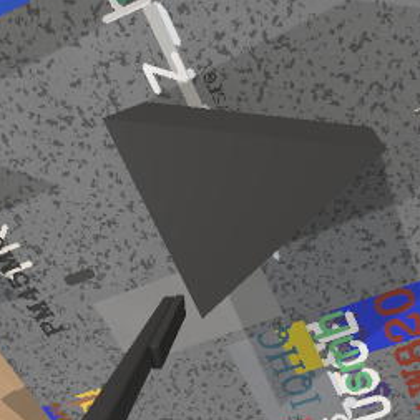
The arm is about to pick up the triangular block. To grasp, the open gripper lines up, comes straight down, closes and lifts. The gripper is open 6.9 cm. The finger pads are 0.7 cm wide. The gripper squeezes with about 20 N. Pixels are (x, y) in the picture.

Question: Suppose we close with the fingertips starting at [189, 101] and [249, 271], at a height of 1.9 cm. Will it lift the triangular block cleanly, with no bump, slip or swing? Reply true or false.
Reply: true
